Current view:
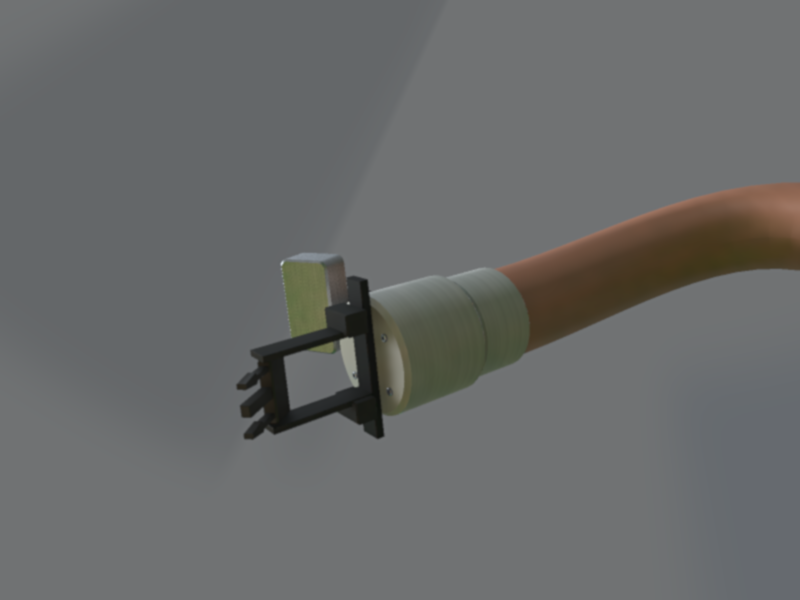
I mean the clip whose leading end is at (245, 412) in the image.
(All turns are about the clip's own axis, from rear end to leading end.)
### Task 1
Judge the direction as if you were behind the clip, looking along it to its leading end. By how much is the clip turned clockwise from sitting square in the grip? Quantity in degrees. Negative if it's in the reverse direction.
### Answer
0
